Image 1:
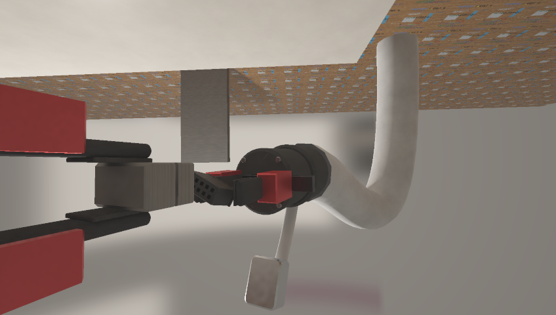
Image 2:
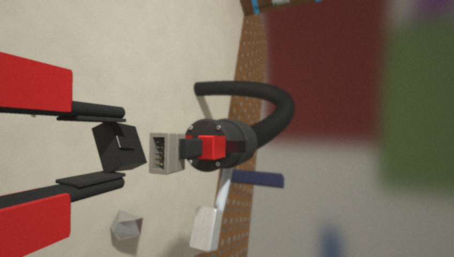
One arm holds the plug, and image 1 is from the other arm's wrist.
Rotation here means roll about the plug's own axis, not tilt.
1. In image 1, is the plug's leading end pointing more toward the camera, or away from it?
Toward
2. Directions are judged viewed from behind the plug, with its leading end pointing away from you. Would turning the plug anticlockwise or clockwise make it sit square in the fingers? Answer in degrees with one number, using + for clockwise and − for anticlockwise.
+24
